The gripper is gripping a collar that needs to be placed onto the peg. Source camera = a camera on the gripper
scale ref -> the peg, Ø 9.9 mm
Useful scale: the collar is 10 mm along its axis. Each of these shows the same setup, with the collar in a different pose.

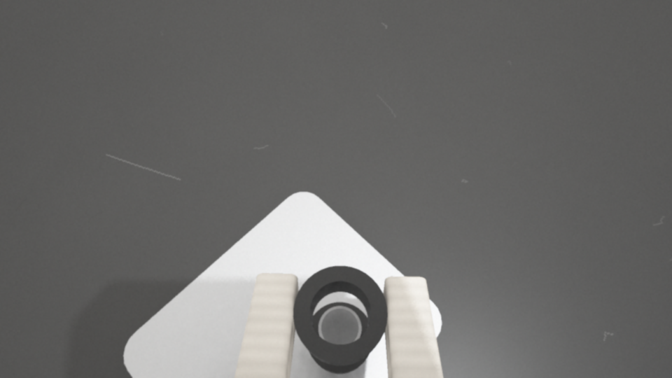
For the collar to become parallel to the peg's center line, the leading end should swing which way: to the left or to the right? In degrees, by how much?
0°
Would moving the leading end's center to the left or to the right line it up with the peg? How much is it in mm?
0.0 mm
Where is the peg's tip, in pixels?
(339, 327)
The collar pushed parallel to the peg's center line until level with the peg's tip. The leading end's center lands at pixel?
(340, 325)
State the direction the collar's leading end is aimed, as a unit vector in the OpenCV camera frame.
[0.01, 0.43, 0.90]

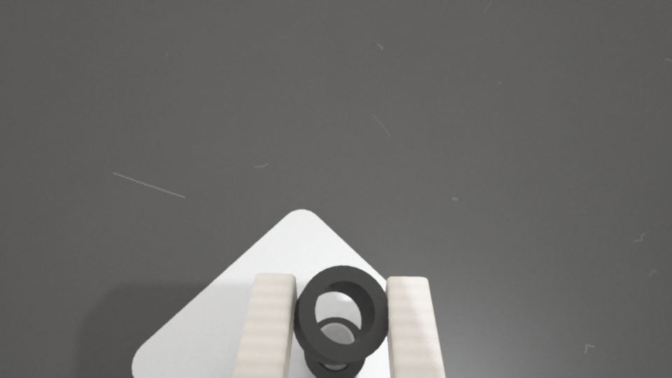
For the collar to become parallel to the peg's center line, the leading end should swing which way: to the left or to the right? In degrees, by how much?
right, 12°
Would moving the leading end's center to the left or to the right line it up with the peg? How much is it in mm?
left, 0.1 mm
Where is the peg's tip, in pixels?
(334, 343)
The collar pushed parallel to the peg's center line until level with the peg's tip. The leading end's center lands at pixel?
(335, 330)
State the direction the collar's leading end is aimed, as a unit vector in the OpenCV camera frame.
[-0.21, 0.43, 0.88]

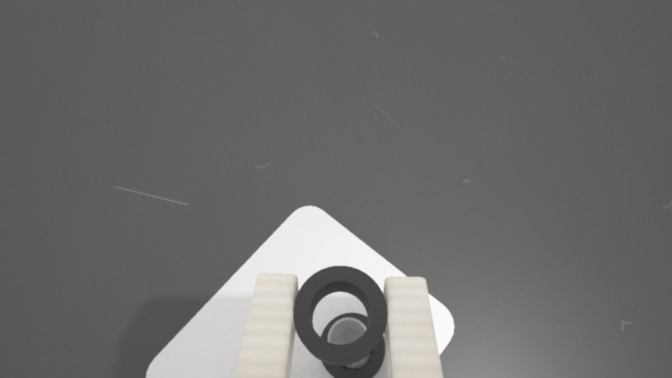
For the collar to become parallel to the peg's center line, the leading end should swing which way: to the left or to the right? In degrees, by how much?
right, 4°
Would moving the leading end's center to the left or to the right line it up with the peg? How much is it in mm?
right, 1.1 mm
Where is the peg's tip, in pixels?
(348, 339)
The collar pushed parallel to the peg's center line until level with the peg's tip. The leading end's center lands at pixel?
(343, 327)
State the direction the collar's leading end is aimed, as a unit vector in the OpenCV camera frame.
[0.01, 0.43, 0.90]

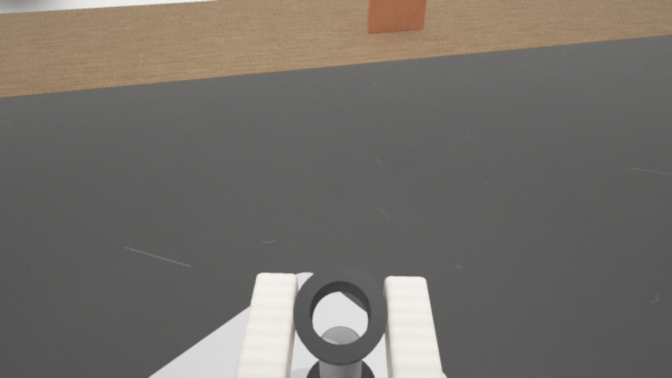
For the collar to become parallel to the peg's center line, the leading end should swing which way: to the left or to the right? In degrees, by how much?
0°
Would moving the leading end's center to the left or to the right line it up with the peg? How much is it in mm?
0.0 mm
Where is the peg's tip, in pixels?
(340, 343)
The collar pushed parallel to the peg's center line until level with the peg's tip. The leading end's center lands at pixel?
(340, 345)
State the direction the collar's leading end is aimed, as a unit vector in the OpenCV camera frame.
[0.01, 0.43, 0.90]

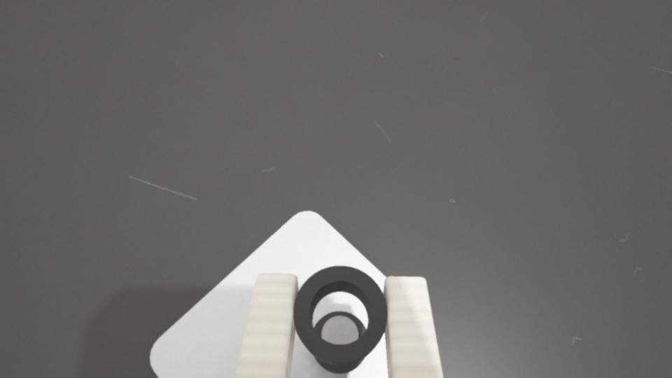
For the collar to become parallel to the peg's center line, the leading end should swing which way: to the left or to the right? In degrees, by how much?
0°
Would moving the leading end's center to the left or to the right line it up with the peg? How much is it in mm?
0.0 mm
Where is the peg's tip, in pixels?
(339, 334)
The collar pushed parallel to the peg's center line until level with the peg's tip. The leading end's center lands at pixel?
(339, 334)
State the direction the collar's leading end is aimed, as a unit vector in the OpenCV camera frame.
[0.01, 0.43, 0.90]

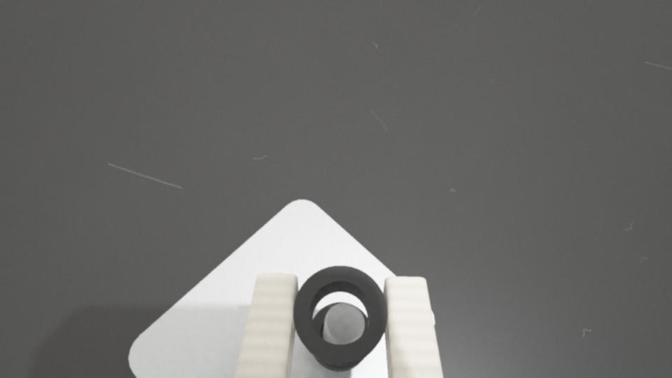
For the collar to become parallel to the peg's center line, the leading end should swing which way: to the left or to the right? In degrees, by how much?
left, 3°
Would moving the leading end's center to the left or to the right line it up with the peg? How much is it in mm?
right, 1.8 mm
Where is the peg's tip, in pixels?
(344, 322)
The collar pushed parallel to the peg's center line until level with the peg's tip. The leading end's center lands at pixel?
(337, 331)
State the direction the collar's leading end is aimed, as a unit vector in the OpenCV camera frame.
[0.01, 0.43, 0.90]

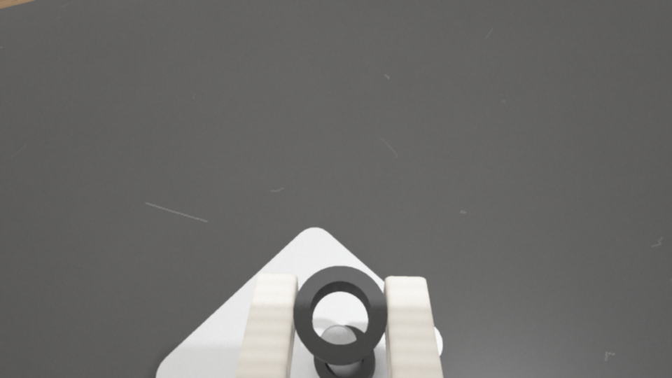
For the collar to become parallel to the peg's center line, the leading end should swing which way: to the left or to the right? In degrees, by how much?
right, 6°
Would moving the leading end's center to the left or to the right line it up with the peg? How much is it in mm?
left, 2.9 mm
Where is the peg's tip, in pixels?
(337, 343)
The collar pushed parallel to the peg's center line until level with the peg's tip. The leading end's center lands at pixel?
(348, 342)
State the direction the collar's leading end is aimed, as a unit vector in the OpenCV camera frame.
[0.01, 0.43, 0.90]

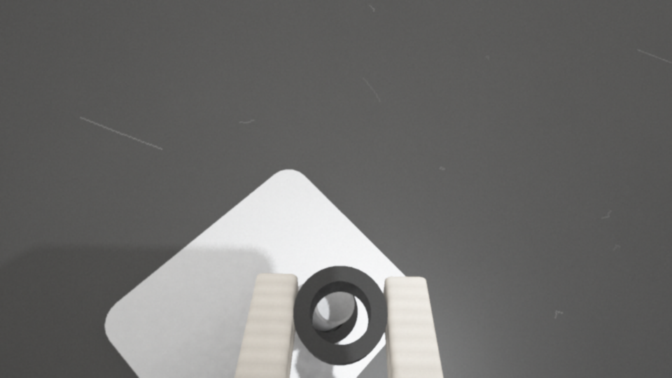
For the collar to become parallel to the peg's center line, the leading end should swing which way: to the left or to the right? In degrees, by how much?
left, 8°
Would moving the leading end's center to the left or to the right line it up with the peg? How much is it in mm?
right, 0.4 mm
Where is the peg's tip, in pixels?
(334, 303)
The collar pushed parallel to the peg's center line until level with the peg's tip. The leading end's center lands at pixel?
(333, 323)
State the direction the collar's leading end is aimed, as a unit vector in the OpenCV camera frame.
[0.01, 0.43, 0.90]
